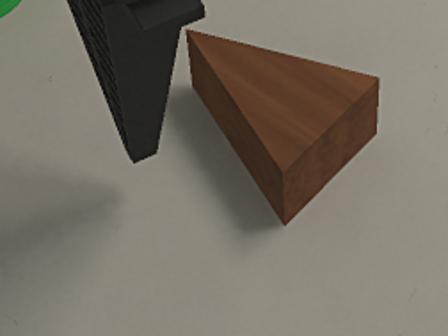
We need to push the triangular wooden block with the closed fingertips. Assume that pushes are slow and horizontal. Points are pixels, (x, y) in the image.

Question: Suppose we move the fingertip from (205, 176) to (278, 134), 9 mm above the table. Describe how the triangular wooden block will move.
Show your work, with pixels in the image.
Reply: In the image, it goes mostly right.
The center of mass is at (282, 119). Projected to the push's height, it's at (283, 133).
The push's line passes through the center of mass.
Pushing right, through the center of mass, slides it with almost no turn.
Answer: It slides along with almost no turn.
